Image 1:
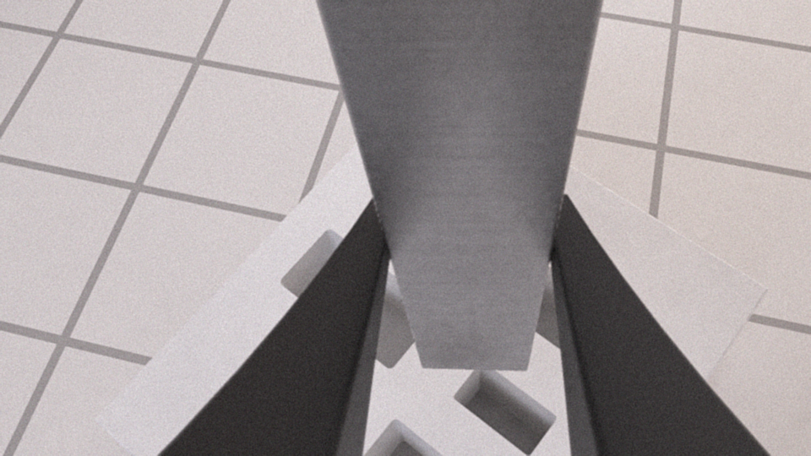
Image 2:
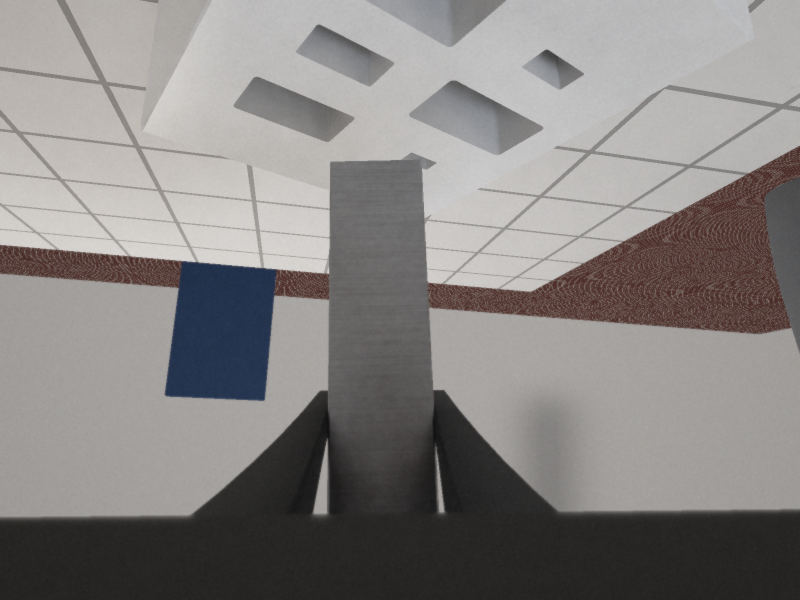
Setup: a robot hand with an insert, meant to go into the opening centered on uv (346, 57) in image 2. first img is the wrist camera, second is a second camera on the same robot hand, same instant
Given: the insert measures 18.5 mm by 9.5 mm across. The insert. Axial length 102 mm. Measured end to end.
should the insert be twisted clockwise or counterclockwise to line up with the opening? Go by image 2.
clockwise
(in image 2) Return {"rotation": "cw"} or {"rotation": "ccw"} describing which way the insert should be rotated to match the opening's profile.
{"rotation": "cw"}
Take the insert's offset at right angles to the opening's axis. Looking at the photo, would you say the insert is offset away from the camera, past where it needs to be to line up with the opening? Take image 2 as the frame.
Yes
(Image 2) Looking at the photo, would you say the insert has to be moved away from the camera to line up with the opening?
No
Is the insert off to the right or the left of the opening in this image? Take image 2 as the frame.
The right
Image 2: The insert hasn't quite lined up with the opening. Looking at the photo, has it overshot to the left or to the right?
It has overshot to the right.
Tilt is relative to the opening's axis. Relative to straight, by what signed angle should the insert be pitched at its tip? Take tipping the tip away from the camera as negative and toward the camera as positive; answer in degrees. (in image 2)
+2°
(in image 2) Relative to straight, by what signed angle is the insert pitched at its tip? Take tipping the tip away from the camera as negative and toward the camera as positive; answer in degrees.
-2°
